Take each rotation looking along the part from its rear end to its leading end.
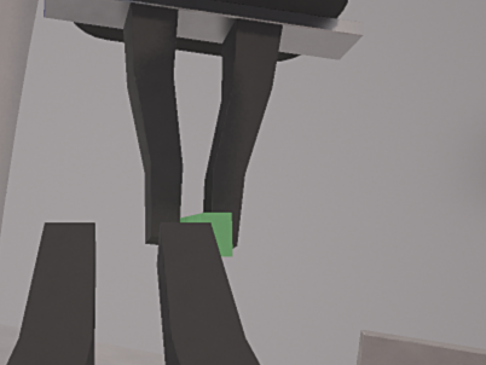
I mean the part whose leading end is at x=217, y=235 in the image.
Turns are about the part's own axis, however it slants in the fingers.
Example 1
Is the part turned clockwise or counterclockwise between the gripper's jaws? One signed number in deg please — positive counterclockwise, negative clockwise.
-7.0
